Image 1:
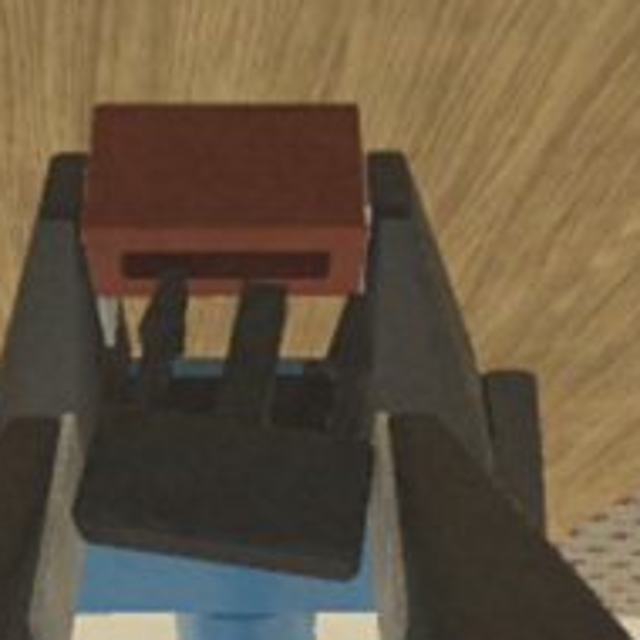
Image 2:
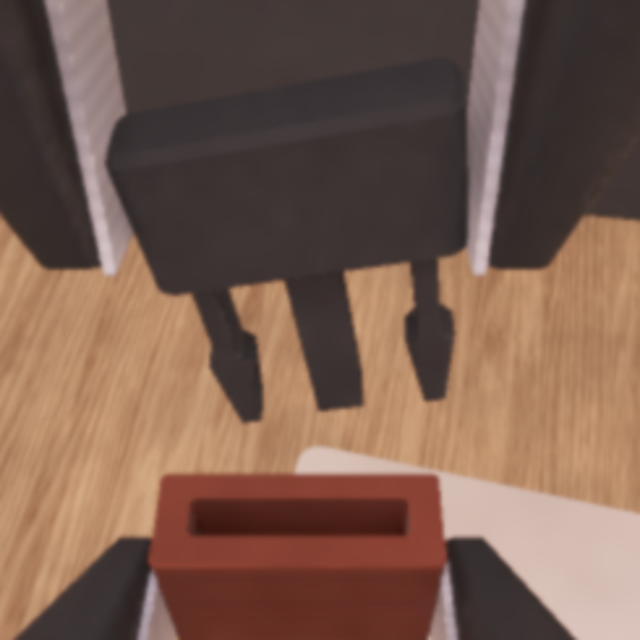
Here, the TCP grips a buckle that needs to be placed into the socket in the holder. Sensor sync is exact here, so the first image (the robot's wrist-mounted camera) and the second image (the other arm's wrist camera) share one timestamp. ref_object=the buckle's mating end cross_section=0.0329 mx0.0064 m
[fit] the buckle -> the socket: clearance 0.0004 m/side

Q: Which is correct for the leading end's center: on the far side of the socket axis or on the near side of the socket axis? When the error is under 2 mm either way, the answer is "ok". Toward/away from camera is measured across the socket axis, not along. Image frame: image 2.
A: far side
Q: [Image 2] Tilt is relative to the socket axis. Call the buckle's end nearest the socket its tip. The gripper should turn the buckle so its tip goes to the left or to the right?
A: So the tip goes to the left.
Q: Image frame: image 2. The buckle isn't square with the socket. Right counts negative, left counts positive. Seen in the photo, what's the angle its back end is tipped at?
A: 10°
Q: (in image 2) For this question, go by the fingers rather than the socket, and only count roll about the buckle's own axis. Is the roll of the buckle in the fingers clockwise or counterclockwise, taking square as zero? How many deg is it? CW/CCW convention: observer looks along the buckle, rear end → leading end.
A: 0 degrees
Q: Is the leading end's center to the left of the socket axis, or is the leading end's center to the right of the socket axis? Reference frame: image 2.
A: right
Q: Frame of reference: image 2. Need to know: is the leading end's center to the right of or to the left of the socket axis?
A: right
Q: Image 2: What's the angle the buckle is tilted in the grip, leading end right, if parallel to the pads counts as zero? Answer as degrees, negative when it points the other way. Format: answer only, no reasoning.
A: 10
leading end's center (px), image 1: (266, 293)
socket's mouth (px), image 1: (225, 265)
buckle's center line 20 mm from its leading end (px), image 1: (242, 412)
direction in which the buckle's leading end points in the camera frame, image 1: [0.16, -0.88, 0.45]
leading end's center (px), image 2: (341, 395)
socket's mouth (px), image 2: (298, 517)
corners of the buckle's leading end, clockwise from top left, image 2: (242, 391), (443, 366), (446, 399), (240, 424)
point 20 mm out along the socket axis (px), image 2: (292, 426)
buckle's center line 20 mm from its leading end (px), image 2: (315, 279)
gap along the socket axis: 14.2 mm
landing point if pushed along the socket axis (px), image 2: (340, 459)
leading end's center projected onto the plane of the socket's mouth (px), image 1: (265, 217)
